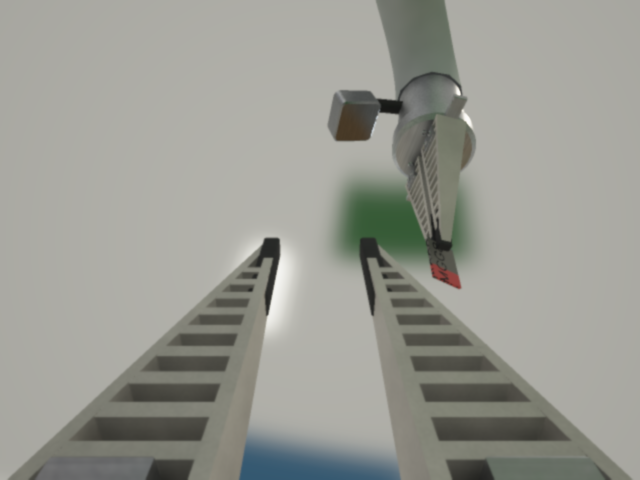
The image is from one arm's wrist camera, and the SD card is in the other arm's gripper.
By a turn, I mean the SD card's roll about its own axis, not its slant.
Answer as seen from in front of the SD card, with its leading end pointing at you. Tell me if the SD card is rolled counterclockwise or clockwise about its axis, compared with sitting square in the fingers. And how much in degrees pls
clockwise, 22°
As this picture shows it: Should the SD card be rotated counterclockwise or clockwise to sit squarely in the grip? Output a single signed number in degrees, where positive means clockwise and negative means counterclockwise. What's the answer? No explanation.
-22
